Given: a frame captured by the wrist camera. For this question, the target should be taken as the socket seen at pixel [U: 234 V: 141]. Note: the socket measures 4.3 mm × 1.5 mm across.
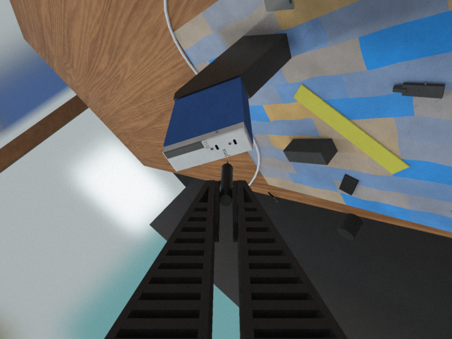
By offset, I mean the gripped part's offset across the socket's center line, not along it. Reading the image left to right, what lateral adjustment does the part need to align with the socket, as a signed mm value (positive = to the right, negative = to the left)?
+5 mm
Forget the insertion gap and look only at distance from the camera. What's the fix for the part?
Move it away from the camera.
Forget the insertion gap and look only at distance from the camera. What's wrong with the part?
Too close to the camera.
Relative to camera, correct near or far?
Far
